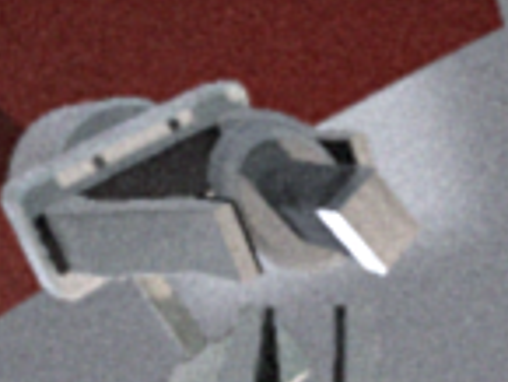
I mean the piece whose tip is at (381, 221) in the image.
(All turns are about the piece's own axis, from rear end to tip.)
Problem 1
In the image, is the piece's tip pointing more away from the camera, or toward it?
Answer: toward
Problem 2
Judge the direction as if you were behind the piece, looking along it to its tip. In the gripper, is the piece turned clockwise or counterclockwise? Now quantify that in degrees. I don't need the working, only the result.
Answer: clockwise, 21 deg
